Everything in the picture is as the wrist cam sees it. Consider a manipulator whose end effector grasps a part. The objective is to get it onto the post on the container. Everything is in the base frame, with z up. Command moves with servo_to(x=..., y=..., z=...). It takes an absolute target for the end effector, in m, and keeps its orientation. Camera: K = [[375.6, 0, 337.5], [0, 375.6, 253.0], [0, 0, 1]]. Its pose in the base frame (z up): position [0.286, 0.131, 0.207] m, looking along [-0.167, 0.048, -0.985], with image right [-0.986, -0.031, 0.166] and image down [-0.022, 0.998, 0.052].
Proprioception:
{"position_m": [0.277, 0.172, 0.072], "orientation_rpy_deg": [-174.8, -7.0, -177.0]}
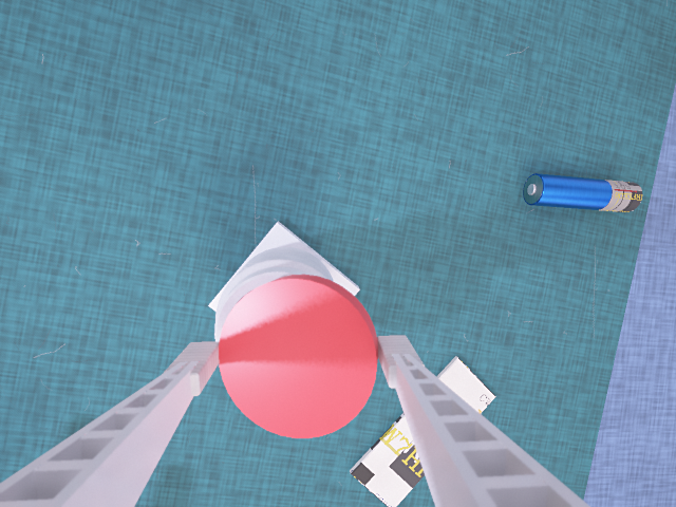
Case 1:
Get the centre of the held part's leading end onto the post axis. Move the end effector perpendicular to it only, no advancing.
servo_to(x=0.287, y=0.171, z=0.071)
